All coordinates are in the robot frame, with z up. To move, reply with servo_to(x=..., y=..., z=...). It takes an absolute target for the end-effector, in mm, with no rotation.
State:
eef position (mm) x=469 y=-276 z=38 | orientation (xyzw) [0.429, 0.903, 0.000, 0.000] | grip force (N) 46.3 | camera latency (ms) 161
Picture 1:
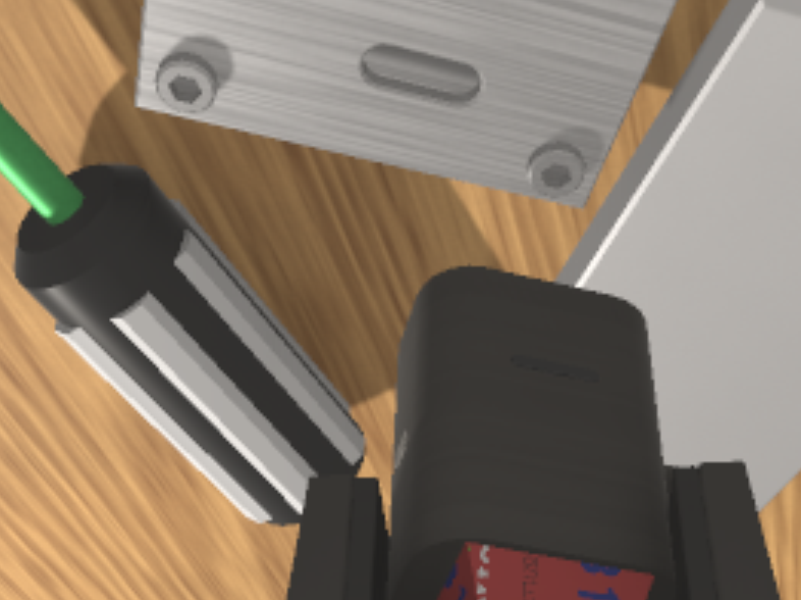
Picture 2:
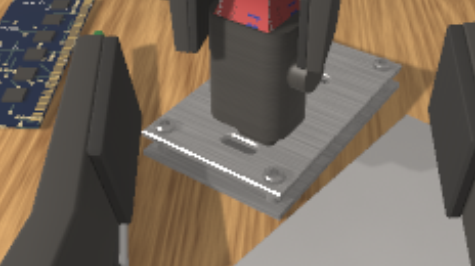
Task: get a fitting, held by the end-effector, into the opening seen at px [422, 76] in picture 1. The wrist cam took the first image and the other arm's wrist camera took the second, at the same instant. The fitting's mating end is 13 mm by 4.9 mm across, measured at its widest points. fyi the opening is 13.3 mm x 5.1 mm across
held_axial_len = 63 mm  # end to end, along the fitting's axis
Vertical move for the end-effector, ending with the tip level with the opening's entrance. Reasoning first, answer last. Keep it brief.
Now at x=469 y=-276 z=38
Move by x=0 y=0 z=-18
x: 469 + 0 = 469
y: -276 + 0 = -276
z: 38 - 18 = 20
Answer: servo_to(x=469, y=-276, z=20)
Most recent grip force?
46.3 N
